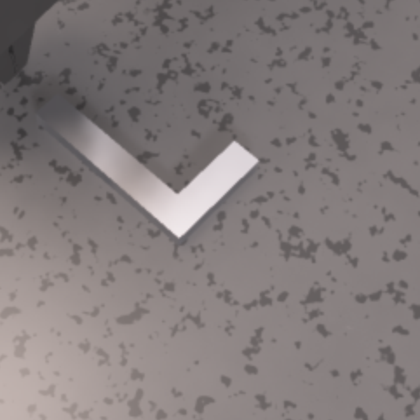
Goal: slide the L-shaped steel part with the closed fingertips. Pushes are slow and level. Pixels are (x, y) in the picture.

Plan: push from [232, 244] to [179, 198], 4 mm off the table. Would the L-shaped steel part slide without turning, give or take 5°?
Yes.
